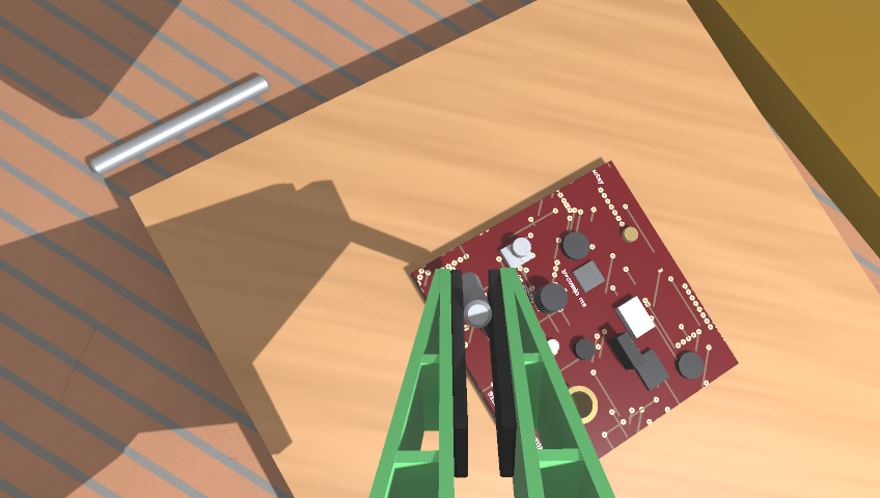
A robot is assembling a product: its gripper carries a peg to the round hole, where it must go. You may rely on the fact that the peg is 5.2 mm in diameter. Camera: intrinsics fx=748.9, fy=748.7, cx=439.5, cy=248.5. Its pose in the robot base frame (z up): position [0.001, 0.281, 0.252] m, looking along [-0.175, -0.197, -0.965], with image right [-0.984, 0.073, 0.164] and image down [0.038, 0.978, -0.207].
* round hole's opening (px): (580, 404)
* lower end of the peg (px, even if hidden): (469, 281)
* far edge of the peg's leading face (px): (476, 280)
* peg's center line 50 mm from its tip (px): (476, 309)
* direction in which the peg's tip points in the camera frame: [0.01, -0.06, 1.00]
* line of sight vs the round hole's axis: 20°
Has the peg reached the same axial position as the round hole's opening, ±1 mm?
yes
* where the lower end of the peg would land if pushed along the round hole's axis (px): (468, 282)
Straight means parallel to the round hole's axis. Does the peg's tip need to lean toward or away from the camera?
It needs to lean toward the camera.
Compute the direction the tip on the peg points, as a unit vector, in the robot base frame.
[-0.19, -0.26, -0.95]
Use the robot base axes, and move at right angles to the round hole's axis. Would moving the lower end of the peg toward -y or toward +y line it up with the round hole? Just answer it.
+y
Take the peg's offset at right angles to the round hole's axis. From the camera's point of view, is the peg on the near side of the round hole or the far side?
The near side.
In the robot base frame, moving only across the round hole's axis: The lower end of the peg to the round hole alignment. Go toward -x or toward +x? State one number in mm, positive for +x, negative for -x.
-26.4
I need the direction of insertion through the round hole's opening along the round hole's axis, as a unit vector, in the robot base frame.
[0.00, 0.00, -1.00]
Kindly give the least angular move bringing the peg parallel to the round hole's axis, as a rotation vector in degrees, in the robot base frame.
[15, -11, 0]
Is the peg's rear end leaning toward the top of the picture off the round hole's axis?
no
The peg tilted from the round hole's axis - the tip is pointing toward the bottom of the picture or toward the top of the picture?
up
